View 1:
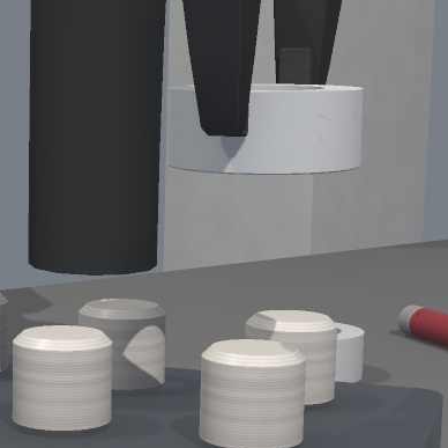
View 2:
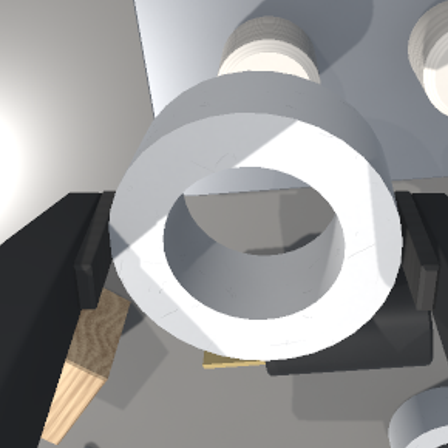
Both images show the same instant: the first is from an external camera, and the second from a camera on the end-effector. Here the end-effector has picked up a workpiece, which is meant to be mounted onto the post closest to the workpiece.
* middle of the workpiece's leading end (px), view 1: (262, 164)
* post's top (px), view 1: (253, 347)
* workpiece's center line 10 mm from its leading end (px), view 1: (263, 115)
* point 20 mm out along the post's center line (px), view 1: (257, 251)
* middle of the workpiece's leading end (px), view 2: (260, 189)
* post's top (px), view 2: (268, 93)
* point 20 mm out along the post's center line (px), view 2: (267, 135)
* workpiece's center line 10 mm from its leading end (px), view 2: (256, 225)
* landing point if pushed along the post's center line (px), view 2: (263, 97)
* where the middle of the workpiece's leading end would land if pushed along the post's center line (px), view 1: (256, 348)

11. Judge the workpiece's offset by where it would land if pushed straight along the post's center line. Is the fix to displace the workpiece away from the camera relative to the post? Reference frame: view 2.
No

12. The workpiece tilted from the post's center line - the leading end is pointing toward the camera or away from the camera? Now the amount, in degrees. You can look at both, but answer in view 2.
0 deg

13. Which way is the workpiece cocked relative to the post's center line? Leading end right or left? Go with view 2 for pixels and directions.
right

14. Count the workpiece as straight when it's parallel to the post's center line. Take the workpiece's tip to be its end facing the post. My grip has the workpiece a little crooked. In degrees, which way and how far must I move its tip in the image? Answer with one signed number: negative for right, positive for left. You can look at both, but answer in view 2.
3°

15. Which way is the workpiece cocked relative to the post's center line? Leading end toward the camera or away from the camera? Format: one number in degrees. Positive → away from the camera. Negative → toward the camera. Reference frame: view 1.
+3

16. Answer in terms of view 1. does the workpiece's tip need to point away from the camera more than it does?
no
